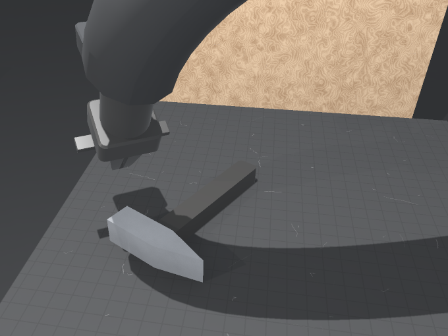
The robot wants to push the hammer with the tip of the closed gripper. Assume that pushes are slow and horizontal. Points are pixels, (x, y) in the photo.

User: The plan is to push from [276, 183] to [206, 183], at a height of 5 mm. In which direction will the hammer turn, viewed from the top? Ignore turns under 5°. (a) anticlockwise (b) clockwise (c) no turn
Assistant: a
